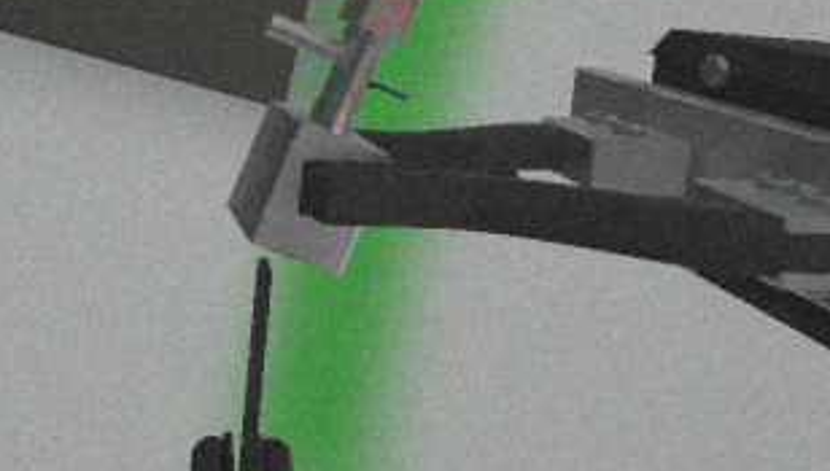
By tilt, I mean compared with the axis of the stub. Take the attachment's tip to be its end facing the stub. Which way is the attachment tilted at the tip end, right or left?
Left

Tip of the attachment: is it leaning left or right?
Left.

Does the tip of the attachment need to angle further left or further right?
Further right

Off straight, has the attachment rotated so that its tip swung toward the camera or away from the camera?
Toward the camera

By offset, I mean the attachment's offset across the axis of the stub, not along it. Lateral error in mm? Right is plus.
1.8 mm

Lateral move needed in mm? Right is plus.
-1.8 mm

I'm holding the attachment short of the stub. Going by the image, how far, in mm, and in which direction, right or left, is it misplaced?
1.8 mm, right
